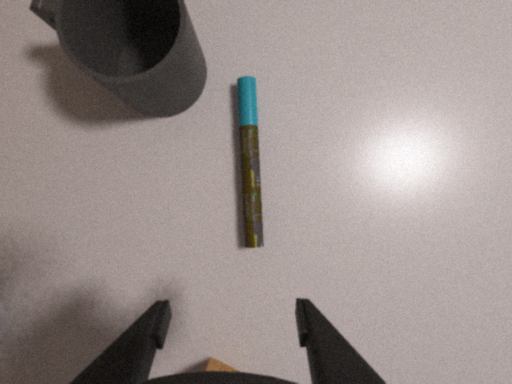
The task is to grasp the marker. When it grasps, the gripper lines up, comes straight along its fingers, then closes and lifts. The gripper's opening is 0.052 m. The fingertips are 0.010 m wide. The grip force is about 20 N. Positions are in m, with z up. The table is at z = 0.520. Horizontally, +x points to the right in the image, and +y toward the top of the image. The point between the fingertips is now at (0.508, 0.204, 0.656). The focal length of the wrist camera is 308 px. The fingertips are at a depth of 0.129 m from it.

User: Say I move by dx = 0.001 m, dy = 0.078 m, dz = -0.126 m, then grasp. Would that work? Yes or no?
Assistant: Yes
